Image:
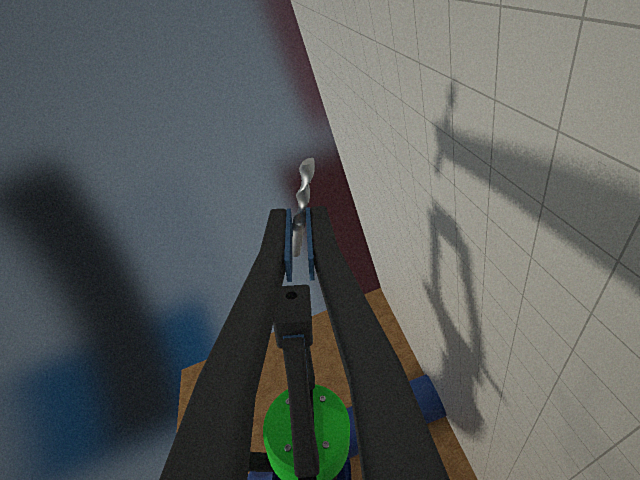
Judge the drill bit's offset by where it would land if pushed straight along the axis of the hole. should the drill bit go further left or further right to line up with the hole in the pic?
further left

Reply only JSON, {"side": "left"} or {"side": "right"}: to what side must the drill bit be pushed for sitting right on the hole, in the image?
{"side": "left"}

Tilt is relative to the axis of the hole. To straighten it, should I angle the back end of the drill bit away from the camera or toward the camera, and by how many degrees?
Away from the camera, 20.9 degrees

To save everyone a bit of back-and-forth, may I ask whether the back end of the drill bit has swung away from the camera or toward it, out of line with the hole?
Toward

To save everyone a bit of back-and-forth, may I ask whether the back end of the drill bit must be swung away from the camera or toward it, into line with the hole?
Away

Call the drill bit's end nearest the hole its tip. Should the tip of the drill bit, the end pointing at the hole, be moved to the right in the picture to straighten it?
Yes

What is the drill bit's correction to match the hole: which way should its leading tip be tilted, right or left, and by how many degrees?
Right, 7.2 degrees

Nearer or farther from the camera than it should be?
farther

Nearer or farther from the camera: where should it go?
nearer
